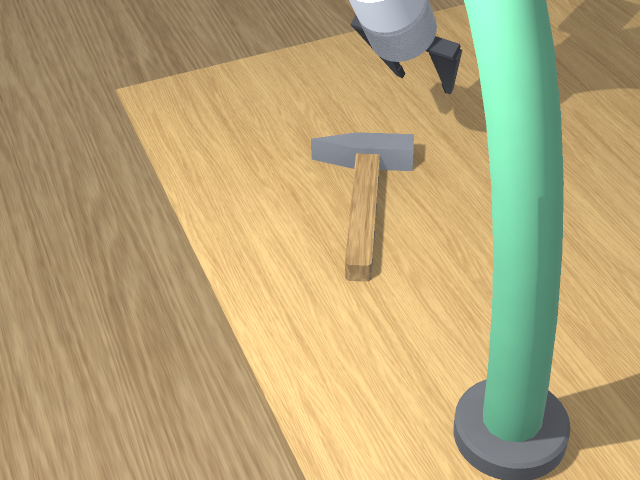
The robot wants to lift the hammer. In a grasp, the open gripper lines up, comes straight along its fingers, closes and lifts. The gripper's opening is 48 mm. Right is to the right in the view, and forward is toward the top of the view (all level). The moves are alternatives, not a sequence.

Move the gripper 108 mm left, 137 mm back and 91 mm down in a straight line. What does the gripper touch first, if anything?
The hammer

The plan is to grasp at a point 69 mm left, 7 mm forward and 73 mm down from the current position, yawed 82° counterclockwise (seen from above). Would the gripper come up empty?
Yes.

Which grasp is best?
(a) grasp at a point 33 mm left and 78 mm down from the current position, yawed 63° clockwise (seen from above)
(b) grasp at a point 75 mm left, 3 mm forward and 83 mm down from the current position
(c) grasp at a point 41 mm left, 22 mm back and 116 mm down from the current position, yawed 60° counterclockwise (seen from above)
(a)
